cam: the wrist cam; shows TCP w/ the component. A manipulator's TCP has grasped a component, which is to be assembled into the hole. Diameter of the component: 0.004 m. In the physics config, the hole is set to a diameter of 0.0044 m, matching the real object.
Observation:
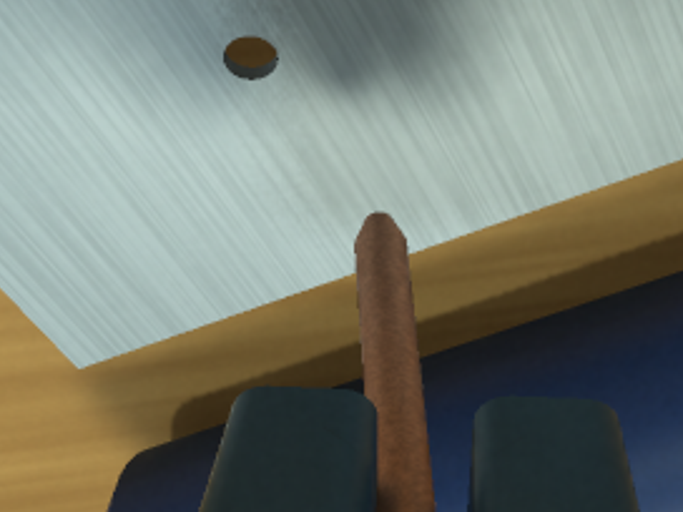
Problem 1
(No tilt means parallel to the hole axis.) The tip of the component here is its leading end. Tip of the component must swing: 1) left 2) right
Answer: 2
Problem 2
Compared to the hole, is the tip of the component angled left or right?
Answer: Left.
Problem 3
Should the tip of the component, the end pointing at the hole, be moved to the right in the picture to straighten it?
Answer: Yes
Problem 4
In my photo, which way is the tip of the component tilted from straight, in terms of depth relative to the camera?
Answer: Toward the camera
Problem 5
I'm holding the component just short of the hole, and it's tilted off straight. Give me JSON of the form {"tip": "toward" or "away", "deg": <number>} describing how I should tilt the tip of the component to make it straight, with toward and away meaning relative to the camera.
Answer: {"tip": "away", "deg": 2}
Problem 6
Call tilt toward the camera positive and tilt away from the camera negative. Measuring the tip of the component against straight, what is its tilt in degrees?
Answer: +2°
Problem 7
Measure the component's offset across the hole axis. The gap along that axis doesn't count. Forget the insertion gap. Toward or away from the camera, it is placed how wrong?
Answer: Too far away from the camera
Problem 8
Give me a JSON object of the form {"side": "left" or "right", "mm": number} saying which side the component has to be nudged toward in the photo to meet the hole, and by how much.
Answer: {"side": "left", "mm": 10.0}
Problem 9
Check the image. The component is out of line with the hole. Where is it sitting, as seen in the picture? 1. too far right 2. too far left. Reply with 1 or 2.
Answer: 1
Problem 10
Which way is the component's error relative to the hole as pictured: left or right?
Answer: Right
